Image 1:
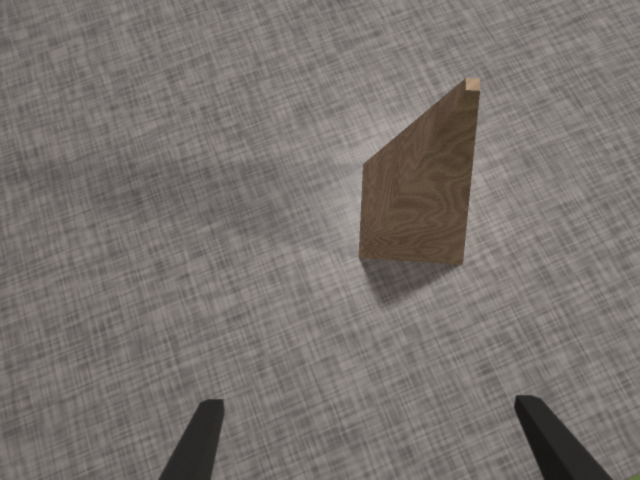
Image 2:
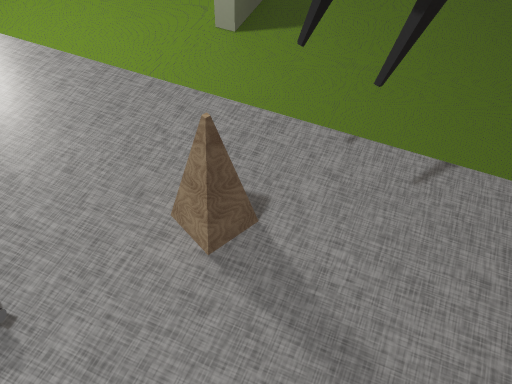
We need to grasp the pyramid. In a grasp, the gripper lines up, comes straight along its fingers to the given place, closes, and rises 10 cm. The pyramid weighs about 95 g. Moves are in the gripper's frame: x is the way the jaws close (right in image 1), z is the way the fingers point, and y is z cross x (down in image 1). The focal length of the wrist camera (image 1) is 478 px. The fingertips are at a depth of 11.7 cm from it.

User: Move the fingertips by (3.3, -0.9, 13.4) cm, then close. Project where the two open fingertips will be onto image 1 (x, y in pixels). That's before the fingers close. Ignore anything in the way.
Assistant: (339, 199) and (483, 196)

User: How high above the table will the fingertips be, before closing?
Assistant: 4.4 cm

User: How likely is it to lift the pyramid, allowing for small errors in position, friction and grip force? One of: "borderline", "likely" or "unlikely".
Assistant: likely
